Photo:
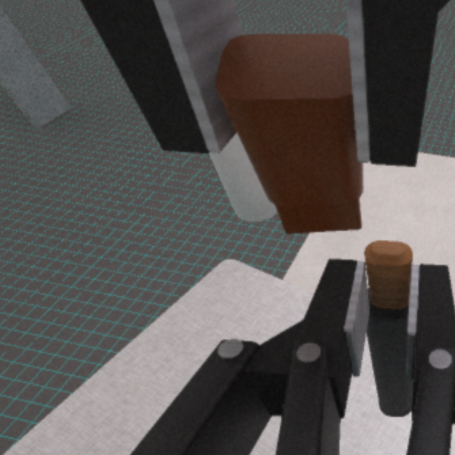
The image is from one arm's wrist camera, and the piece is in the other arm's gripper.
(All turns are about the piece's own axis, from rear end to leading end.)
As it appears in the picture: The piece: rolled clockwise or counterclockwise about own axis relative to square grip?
Counterclockwise

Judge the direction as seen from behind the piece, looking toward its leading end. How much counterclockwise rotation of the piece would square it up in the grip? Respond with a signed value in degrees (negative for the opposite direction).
-10

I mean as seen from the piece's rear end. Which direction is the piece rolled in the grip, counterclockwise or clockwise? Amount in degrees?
10° counterclockwise
